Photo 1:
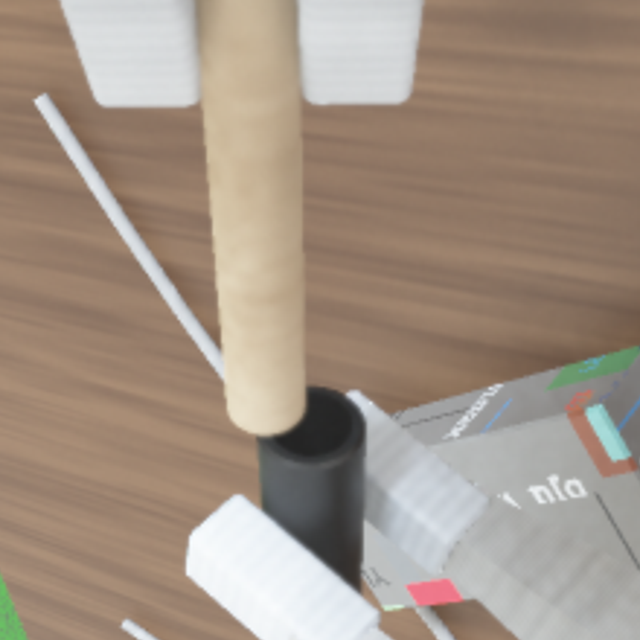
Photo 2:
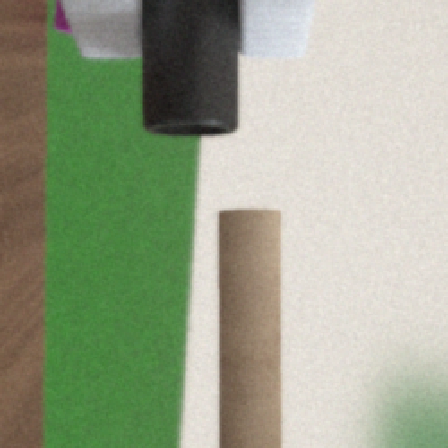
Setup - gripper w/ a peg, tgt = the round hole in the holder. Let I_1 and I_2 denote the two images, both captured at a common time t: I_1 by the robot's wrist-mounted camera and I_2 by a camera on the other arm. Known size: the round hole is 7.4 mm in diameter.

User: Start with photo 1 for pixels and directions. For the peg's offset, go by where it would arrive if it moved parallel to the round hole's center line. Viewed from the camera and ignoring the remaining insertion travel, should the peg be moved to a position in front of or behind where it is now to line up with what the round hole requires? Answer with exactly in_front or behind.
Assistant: behind
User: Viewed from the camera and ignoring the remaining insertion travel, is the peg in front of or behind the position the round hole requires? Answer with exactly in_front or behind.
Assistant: in_front
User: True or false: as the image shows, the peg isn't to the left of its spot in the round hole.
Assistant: False
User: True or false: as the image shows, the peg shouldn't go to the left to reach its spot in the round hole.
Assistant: True
